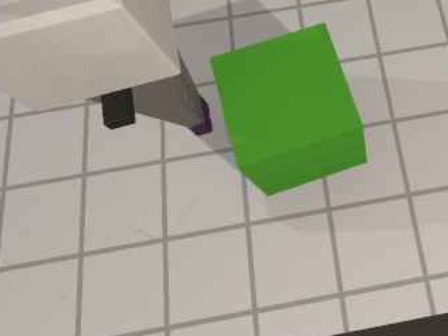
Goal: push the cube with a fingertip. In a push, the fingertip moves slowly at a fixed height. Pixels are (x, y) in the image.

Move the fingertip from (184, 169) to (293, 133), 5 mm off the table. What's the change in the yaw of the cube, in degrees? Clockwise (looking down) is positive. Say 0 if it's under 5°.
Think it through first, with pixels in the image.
In the image, it goes mostly right.
The center of mass is at (294, 114). Projected to the push's height, it's at (302, 130).
The push's line passes through the center of mass.
Pushing right, through the center of mass, slides it with almost no turn.
Answer: 0
